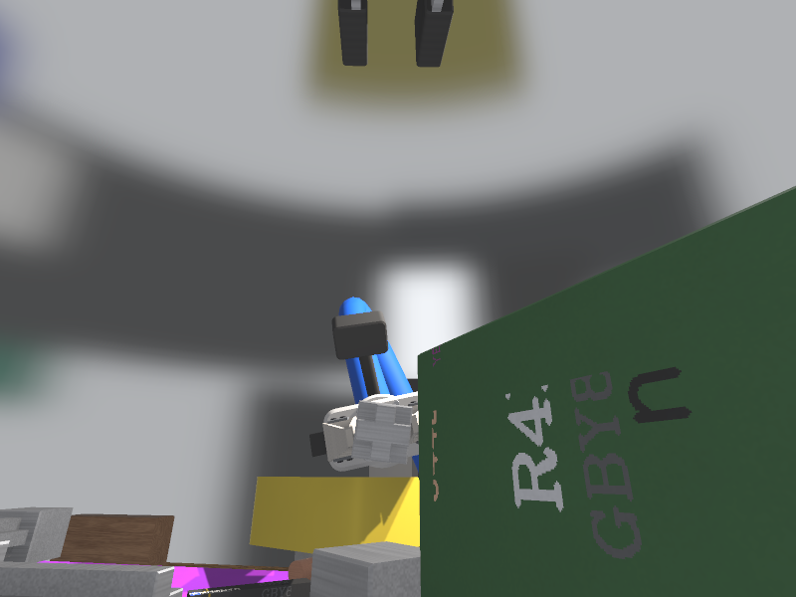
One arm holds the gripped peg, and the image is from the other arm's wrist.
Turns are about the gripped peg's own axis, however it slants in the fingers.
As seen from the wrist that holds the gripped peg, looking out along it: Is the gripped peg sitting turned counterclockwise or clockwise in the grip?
counterclockwise
